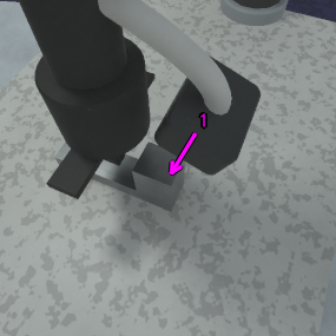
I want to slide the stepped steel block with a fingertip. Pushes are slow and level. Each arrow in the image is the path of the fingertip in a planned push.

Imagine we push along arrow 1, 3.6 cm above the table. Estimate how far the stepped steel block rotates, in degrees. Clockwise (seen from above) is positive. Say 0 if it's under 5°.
19
